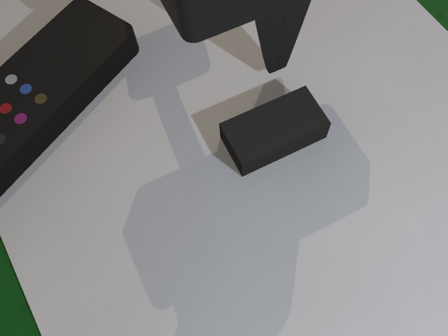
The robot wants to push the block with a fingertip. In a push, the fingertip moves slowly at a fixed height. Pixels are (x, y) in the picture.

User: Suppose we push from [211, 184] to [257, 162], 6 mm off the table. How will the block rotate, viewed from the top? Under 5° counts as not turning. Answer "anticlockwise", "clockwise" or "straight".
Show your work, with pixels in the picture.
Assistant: In the picture, it goes mostly right.
The center of mass is at [274, 130].
The push's line passes below the center of mass.
Pushing right, below the center of mass, turns it counterclockwise.
Answer: anticlockwise
